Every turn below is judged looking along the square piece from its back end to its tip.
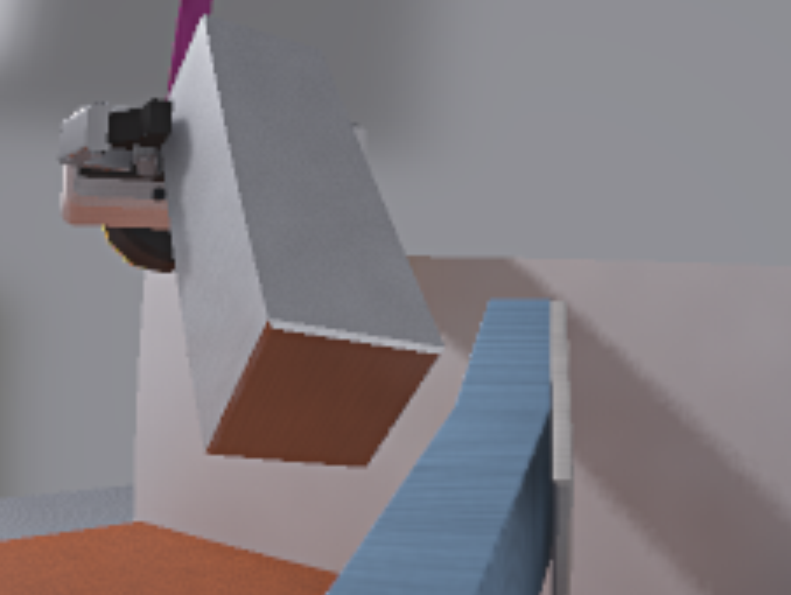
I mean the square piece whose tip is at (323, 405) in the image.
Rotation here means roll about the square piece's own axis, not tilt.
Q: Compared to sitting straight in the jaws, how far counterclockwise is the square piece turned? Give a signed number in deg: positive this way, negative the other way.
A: 10.3
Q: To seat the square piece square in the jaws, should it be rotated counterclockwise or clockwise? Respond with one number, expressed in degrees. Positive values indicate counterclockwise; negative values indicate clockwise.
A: -10.3
